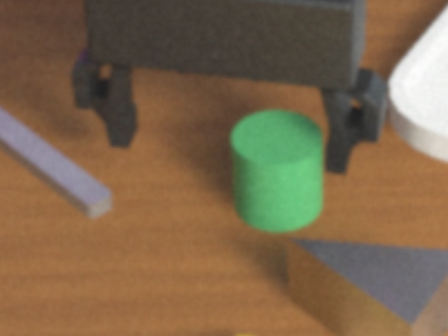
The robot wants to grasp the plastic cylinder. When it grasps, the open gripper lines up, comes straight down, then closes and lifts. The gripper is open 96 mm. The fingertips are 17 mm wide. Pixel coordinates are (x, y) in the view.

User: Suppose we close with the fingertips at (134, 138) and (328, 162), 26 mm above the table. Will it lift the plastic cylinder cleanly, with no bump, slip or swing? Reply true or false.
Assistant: true
